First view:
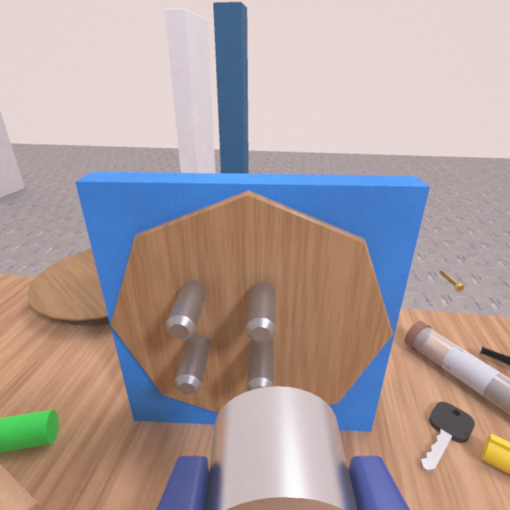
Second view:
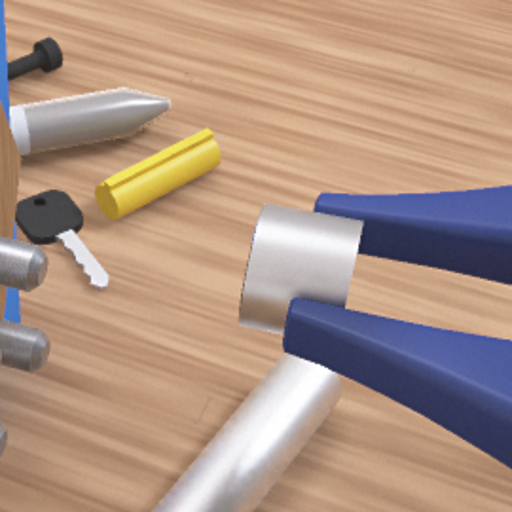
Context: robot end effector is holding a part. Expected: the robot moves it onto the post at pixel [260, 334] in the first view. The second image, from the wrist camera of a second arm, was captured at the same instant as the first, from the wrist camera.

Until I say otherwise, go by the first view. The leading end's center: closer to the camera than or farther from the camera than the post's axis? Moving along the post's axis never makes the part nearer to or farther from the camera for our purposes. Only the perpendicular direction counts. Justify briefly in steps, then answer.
The first view: leading end at (275, 428), post at (260, 334)
The second view: leading end at (251, 264), post at (43, 271)
Let g be the gap along the axis, d the offset away from the first view's camera, and s the offset to the right in the first view
s ≈ 4.5 mm
In the first view it looks 18.7 mm out along the axis: 0.65 g + 0.76 d - 0.02 s = 18.7
In the second view it looks 40.1 mm out along the axis: 0.97 g + 0.19 d + 0.17 s = 40.1
Solving: g = 42.9 mm, d = -12.0 mm
Answer: closer
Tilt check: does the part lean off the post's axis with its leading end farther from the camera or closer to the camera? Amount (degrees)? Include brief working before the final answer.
Leading end at (275, 428)
10 mm back along its center line: (278, 478)
If it were straight, that would be at (275, 478)
The difference has a component of 0.1 px closer to the camera
At about 3.26 px/mm, that's 0.1 / 3.26 = 0.0 mm
Its back end leans asin(0.0 / 10) = 0° that way
Answer: 0°
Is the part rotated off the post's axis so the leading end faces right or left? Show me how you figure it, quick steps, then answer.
Leading end at (275, 428)
10 mm back along its center line: (278, 478)
If it were straight, that would be at (275, 478)
The difference has a component of 2.8 px right
At about 5.58 px/mm, that's 2.8 / 5.58 = 0.5 mm
Its back end leans asin(0.5 / 10) = 3° that way, so its leading end points left
Answer: left
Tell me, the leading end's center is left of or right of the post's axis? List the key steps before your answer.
Leading end at (275, 428), post at (260, 334)
Gap along the axis ≈ 43.0 mm
Pushed straight on, it lands at (275, 304)
Its miss has a component of 13.9 px right
Scale that way ≈ 3.11 px/mm
Offset = 13.9 / 3.11 = 4.5 mm
Answer: right
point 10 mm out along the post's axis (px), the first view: (259, 355)
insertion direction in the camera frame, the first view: [0.05, -0.47, 0.88]
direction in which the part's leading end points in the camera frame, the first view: [0.00, -0.46, 0.89]
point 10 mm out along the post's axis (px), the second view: (87, 282)
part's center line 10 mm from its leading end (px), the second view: (301, 274)
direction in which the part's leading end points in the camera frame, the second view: [-0.95, -0.21, 0.22]
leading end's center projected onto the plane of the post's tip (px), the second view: (49, 215)
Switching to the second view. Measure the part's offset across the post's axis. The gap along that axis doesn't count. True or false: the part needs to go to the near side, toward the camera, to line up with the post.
False
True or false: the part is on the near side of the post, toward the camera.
True
